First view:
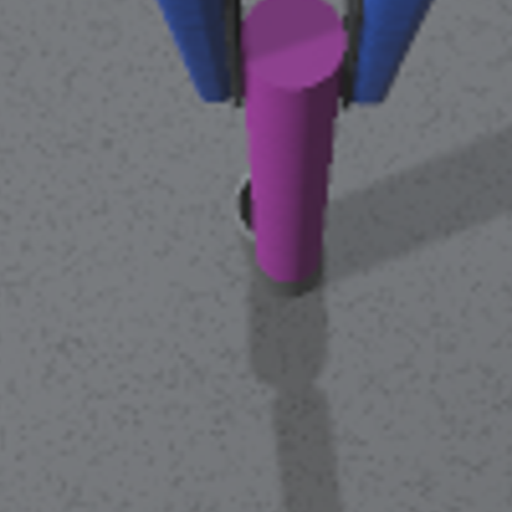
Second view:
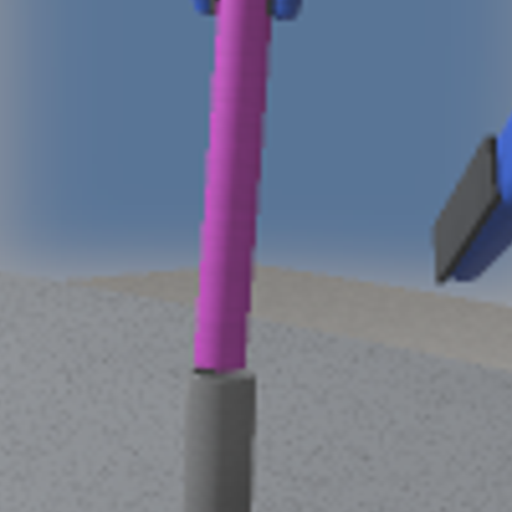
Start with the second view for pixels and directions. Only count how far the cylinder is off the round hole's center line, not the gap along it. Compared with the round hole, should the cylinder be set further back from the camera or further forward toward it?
Further back

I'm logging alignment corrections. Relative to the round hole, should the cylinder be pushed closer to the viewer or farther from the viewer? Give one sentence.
It should be pushed farther from the viewer.

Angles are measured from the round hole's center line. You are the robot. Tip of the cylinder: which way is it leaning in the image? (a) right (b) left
b

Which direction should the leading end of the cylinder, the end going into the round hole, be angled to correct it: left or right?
right
